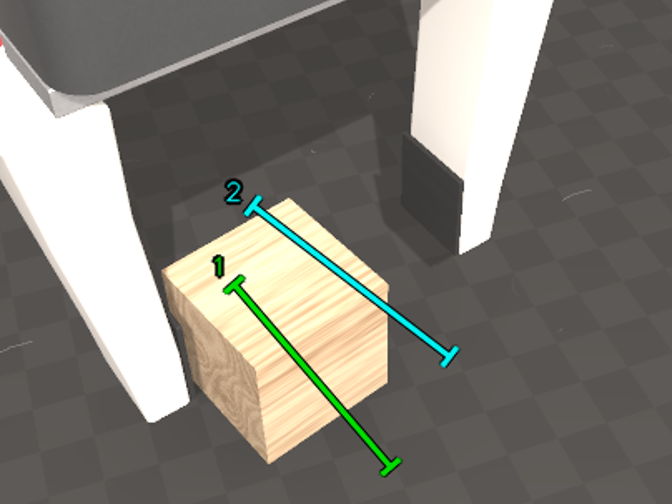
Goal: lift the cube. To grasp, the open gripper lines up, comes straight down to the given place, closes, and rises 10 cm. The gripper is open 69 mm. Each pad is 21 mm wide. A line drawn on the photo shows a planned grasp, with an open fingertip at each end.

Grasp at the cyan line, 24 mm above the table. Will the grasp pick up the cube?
Yes
